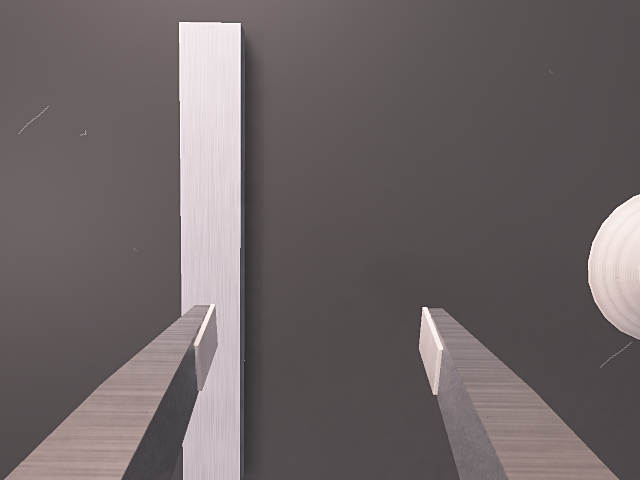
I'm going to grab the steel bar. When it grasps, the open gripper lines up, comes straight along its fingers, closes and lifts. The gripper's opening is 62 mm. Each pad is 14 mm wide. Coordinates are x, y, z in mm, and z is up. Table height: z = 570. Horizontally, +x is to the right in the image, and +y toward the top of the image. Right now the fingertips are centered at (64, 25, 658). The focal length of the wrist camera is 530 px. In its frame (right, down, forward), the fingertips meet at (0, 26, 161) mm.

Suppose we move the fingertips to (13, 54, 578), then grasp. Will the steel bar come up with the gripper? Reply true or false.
true

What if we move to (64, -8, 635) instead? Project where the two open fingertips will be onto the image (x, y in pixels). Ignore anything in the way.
(231, 399) and (406, 402)

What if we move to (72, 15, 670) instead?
(237, 371) and (455, 375)

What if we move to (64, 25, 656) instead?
(218, 322) and (419, 326)

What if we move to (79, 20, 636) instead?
(271, 323) and (450, 326)

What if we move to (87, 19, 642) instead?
(294, 331) and (478, 334)

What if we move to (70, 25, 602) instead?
(256, 290) and (408, 292)
